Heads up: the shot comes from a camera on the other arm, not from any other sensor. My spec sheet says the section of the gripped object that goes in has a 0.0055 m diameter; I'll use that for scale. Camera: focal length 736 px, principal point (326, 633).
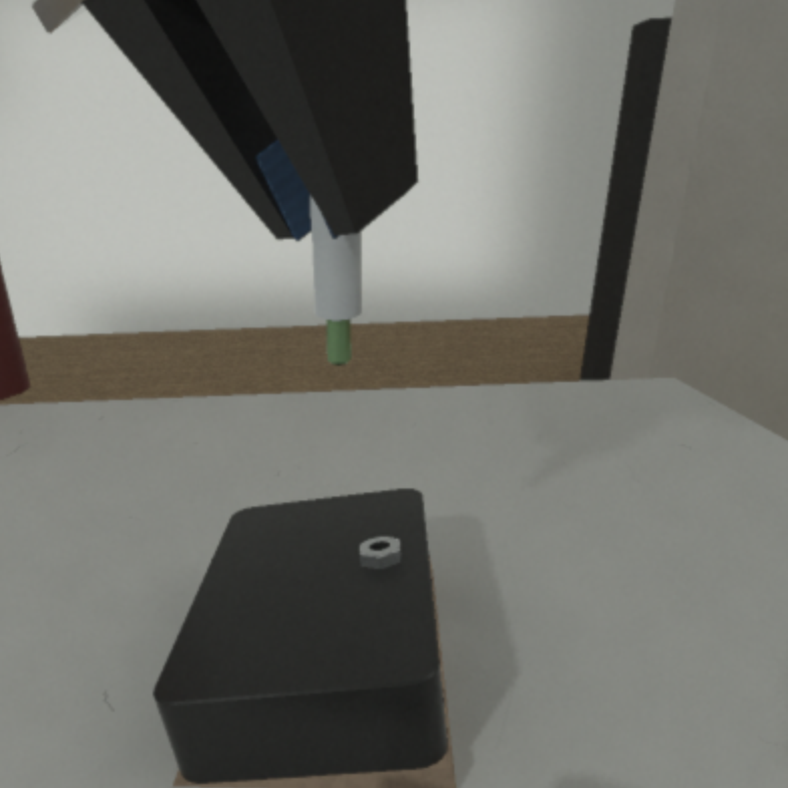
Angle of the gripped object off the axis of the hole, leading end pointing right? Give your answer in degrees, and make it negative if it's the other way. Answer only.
-7
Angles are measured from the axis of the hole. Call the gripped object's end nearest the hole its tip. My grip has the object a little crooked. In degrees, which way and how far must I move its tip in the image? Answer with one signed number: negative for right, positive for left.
-7°
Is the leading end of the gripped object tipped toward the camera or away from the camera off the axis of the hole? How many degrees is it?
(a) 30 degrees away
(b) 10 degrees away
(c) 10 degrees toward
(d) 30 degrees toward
b
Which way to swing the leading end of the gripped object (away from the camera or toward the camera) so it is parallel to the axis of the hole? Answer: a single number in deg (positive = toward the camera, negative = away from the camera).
10
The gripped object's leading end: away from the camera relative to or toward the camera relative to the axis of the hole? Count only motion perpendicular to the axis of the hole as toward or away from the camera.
toward
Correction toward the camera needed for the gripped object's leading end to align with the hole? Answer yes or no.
no
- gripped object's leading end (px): (339, 362)
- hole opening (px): (379, 546)
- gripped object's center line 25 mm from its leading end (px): (336, 241)
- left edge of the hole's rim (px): (369, 547)
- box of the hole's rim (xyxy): [369, 541, 390, 550]
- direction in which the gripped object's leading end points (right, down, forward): [0.03, 0.75, 0.66]
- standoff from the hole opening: 0.0505 m
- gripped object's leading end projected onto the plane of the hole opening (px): (367, 559)
